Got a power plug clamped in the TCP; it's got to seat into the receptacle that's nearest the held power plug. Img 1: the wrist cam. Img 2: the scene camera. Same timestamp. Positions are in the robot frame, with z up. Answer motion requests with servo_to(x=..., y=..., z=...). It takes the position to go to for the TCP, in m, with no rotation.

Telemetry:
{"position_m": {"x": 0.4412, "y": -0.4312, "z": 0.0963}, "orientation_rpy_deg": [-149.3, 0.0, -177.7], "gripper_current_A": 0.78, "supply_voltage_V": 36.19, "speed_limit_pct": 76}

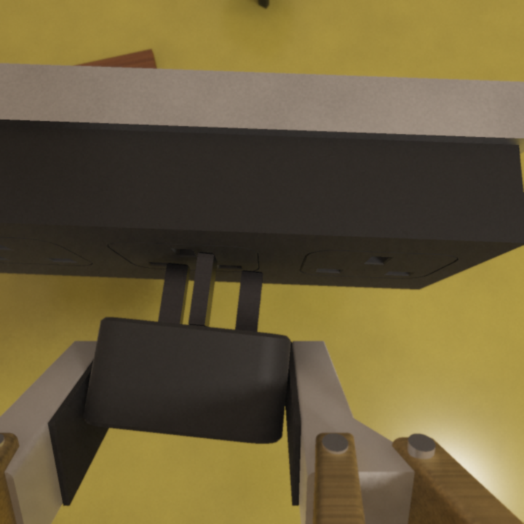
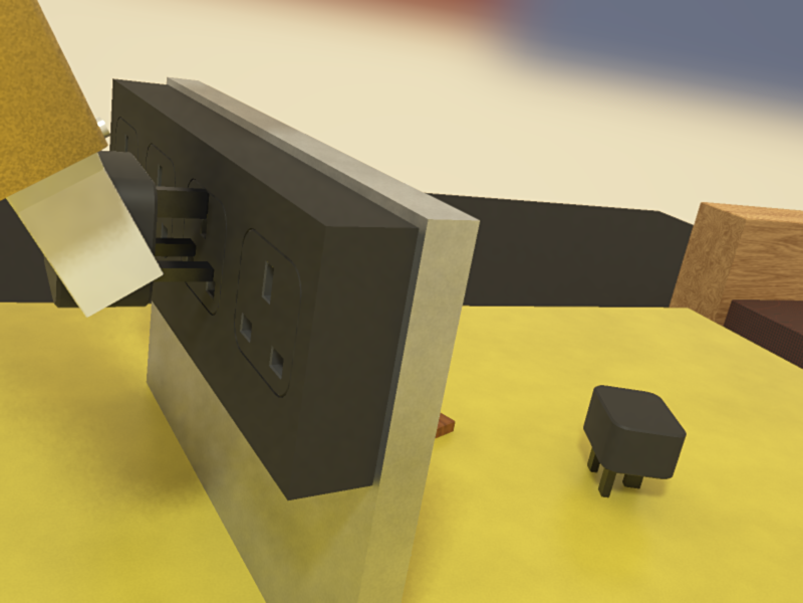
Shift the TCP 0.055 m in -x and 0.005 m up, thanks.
servo_to(x=0.3862, y=-0.4312, z=0.1013)
